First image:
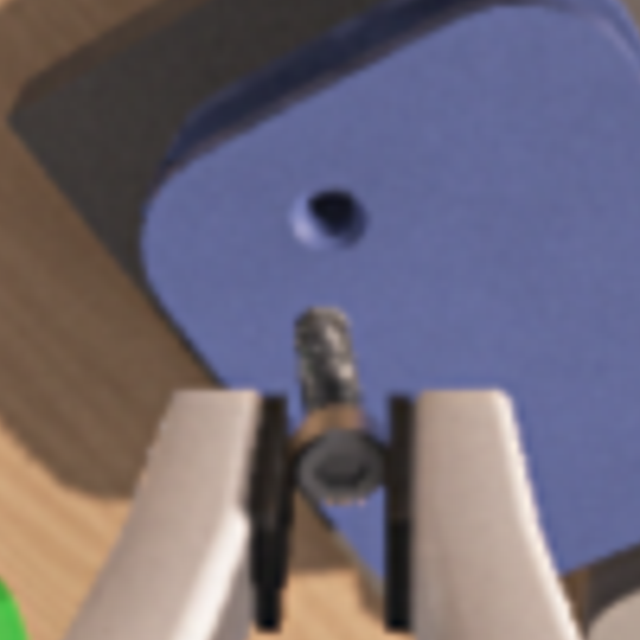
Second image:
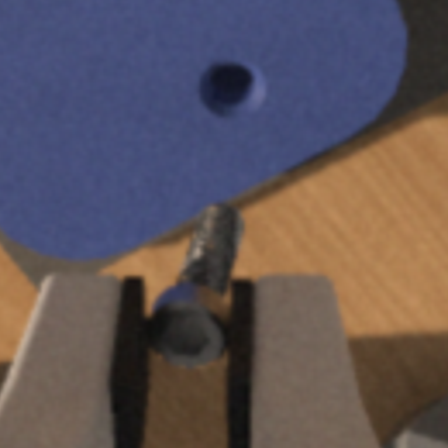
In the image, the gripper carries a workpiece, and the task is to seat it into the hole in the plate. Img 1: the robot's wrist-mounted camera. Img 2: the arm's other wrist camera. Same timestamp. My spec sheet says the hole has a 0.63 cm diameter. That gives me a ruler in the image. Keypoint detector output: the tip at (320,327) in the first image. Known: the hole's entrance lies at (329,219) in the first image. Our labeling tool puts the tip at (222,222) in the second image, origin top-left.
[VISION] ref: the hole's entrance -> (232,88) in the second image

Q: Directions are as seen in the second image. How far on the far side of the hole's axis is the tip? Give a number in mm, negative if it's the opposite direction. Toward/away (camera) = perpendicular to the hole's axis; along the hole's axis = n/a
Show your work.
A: The second image: tip at (222,222), hole at (232,88)
The first image: tip at (320,327), hole at (329,219)
Let g be the gap along the axis, d the offset away from the second image's camera, and s the offset to the right in the second image
s ≈ -1.2 mm
In the second image it looks 15.9 mm out along the axis: 0.47 g + 0.88 d + 0.01 s = 15.9
In the first image it looks 11.4 mm out along the axis: 0.5 g - 0.86 d + 0.12 s = 11.4
Solving: g = 28.2 mm, d = 3.0 mm
So: 3.0
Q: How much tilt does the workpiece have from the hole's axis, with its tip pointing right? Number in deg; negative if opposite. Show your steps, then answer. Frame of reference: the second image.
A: Tip at (222,222)
20 mm back along its center line: (192,317)
If it were straight, that would be at (220,321)
The difference has a component of 28.6 px left
At about 8.99 px/mm, that's 28.6 / 8.99 = 3.2 mm
Its tail end leans asin(3.2 / 20) = 9° that way, so its tip points right
So: 9
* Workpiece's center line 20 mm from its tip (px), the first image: (338,444)
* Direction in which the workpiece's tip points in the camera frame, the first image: [-0.08, -0.64, 0.76]
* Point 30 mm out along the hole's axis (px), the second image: (232,209)
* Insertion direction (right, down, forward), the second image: [0.03, -0.63, 0.77]
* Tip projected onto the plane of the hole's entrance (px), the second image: (223,108)
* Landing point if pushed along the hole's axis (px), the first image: (339,197)
